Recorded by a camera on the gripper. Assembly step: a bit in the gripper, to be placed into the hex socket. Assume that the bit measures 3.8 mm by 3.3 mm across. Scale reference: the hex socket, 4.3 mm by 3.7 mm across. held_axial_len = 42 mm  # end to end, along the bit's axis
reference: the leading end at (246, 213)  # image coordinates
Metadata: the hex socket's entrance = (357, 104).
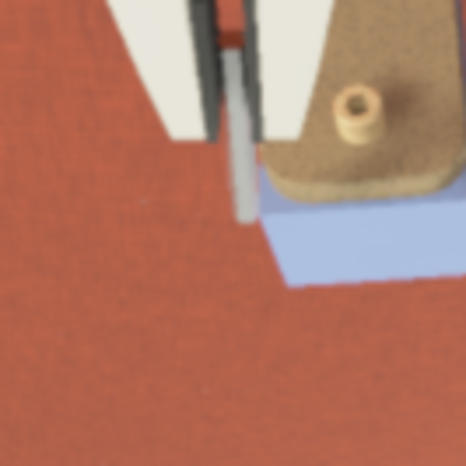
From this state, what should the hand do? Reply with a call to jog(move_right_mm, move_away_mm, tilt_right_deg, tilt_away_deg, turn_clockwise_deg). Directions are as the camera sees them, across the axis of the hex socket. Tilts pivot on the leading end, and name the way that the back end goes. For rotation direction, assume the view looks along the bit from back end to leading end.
jog(20.0, 13.8, -8, 2, 0)
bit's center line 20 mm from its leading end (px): (240, 142)
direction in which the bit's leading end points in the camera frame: [0.00, 0.52, 0.86]
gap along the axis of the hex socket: 2.8 mm
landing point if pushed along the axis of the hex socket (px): (250, 222)
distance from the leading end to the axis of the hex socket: 24.3 mm
